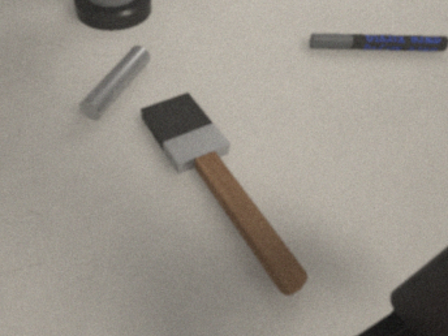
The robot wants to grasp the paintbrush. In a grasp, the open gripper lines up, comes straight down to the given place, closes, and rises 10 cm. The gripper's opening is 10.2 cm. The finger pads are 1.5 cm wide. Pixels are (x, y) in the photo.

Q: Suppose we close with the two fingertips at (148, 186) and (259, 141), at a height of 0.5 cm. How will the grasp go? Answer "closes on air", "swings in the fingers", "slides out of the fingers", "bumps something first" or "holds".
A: holds
